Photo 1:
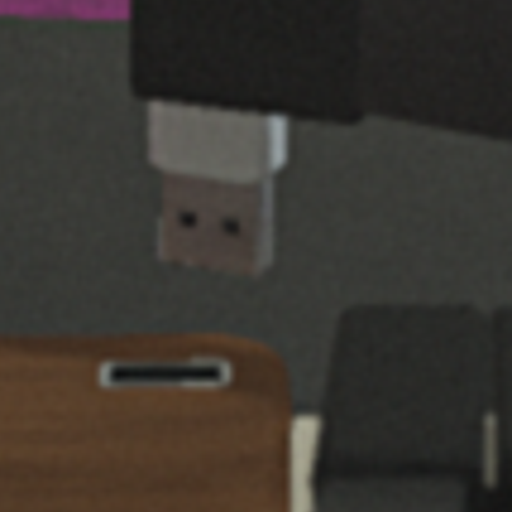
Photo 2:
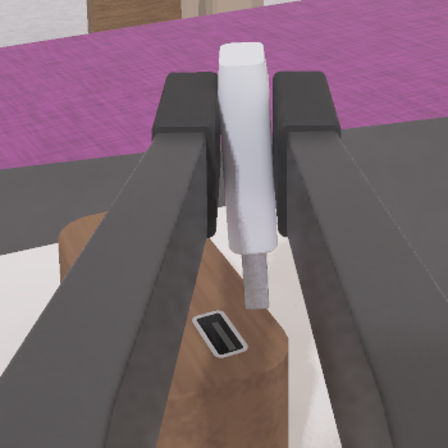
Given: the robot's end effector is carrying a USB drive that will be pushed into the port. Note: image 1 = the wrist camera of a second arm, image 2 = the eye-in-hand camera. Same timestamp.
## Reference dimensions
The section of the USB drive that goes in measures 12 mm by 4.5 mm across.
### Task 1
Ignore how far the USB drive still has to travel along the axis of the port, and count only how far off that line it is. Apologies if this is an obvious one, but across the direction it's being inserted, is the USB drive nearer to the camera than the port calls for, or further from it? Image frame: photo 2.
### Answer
nearer
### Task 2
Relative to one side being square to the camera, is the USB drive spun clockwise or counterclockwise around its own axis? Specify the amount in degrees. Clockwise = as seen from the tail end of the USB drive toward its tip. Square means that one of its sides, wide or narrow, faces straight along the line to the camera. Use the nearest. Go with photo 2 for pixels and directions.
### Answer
Clockwise, 1°
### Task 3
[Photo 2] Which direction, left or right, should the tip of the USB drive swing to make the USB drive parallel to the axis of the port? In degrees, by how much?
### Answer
Left, 3°
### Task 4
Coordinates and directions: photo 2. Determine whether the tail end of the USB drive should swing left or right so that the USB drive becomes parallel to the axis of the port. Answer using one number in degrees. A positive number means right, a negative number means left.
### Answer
3
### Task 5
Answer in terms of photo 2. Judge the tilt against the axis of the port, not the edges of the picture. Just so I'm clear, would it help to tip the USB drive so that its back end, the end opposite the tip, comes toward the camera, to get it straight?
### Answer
No
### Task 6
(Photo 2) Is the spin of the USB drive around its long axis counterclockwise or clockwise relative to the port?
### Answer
Clockwise
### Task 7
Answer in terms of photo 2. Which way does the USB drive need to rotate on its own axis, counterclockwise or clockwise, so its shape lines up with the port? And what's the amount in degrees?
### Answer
Counterclockwise, 24°
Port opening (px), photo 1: (165, 374)
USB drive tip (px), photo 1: (216, 261)
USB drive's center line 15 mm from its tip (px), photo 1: (218, 139)
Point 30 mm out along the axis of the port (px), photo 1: (164, 119)
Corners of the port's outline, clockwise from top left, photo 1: (109, 366), (221, 363), (222, 382), (108, 384)
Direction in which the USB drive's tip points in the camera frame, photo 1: [-0.06, 0.94, 0.33]
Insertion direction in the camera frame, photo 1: [-0.04, 0.96, 0.27]
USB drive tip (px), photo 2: (256, 290)
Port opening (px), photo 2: (219, 333)
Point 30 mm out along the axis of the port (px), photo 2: (217, 193)
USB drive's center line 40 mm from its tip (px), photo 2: (244, 95)
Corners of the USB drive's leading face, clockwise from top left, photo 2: (244, 272), (267, 271), (269, 309), (245, 310)
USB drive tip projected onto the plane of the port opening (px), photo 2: (257, 342)
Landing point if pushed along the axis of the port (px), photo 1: (216, 354)
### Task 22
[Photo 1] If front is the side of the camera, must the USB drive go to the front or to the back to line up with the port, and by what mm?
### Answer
To the front, 5.5 mm.
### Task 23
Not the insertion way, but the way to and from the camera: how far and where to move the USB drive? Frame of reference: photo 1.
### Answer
5.5 mm closer to the camera
